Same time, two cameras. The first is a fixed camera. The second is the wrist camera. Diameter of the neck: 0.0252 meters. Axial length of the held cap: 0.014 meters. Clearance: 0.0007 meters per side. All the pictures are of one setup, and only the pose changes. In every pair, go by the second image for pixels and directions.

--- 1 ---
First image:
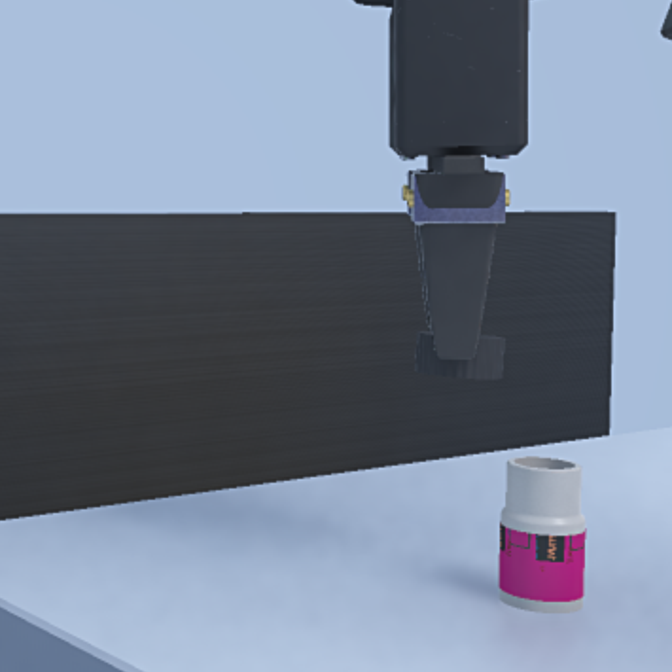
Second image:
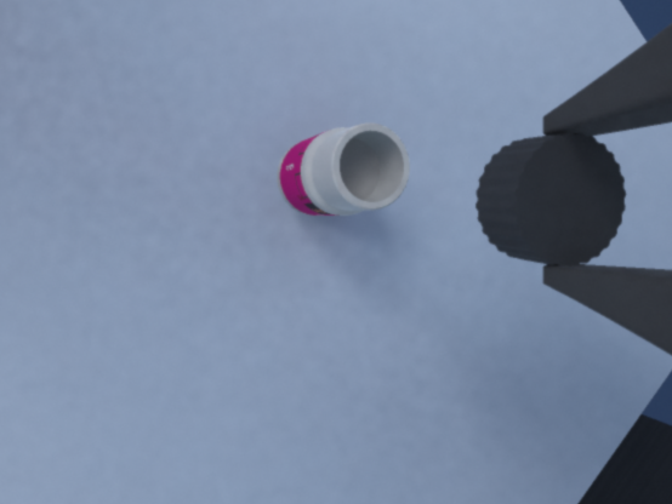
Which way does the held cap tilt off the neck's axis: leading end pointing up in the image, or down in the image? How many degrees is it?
up, 2°
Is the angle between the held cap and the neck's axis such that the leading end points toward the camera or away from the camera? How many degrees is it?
away, 3°
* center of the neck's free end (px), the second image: (372, 166)

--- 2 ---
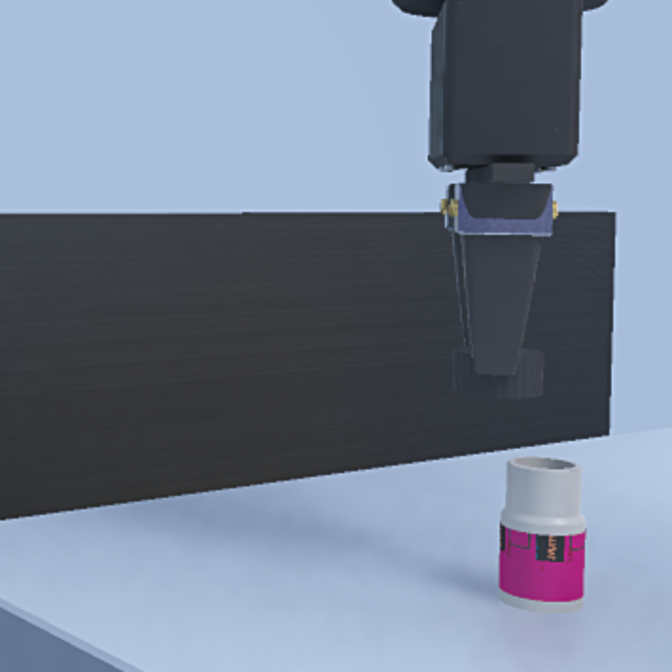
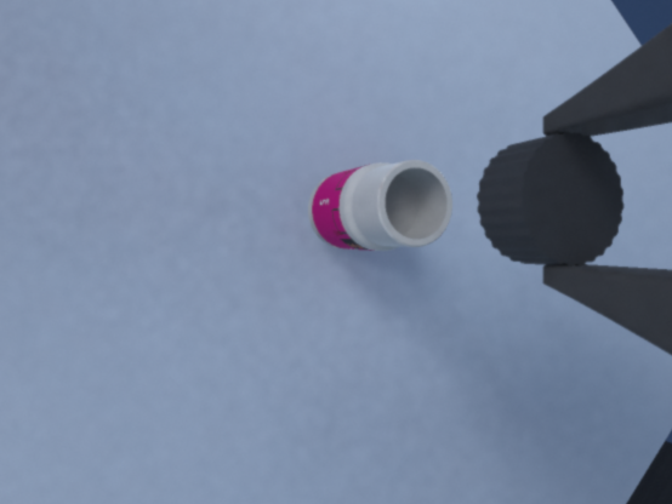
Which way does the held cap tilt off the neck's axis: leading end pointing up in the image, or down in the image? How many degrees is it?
down, 1°
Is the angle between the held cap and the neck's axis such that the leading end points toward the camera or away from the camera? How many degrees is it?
0°
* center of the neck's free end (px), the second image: (416, 203)

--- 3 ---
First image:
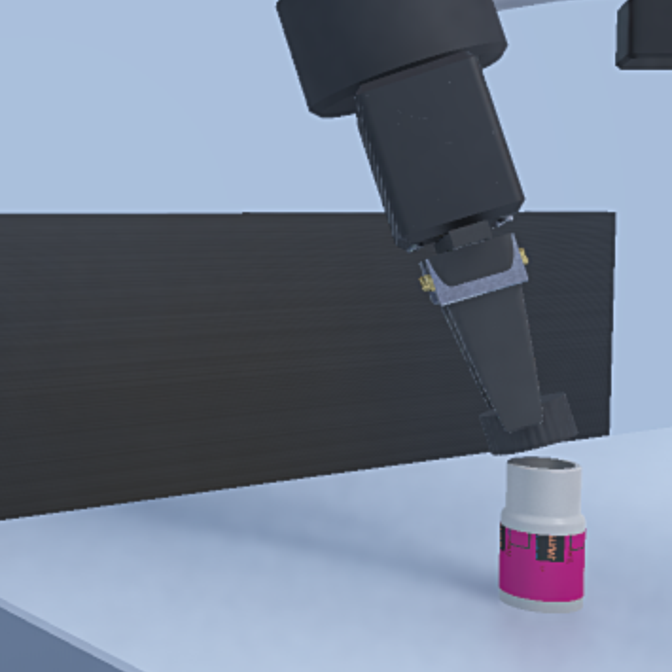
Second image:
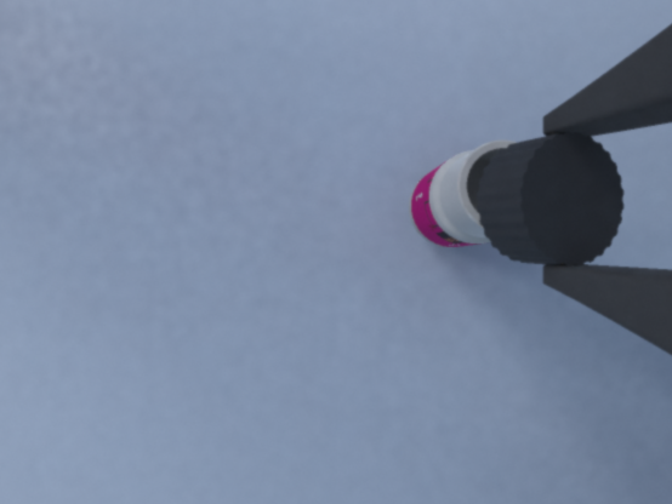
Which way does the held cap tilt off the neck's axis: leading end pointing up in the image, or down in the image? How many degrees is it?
up, 10°
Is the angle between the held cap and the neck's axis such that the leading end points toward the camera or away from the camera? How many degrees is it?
toward, 16°
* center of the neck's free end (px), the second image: (505, 186)
